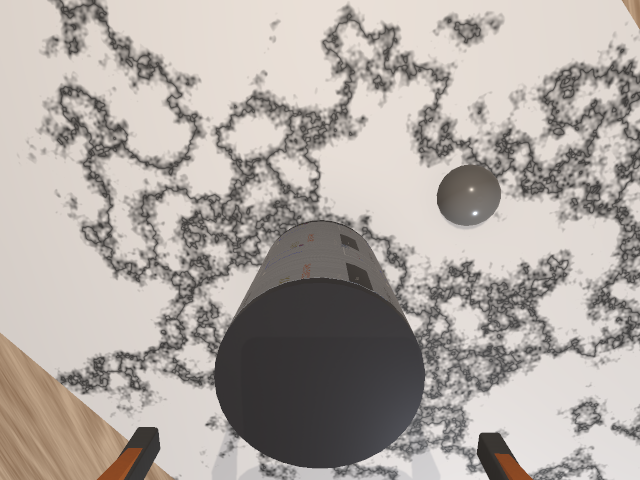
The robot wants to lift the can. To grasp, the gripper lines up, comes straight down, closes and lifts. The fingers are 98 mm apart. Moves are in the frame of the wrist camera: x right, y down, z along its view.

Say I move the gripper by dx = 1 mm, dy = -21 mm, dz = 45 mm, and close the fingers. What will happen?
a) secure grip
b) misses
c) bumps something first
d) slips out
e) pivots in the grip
a

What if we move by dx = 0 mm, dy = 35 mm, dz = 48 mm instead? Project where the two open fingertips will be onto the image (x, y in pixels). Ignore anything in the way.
(206, 459) and (429, 463)

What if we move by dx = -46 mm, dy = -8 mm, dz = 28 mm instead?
(71, 378) and (325, 382)

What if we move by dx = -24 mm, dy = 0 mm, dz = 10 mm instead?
(102, 421) and (393, 426)

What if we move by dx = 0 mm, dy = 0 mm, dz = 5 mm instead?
(166, 430) and (470, 435)

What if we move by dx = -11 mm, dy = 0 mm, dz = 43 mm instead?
(177, 384) and (408, 387)

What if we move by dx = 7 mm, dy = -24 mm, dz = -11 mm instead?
(168, 372) and (518, 377)

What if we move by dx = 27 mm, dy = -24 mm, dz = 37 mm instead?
(265, 330) and (504, 334)
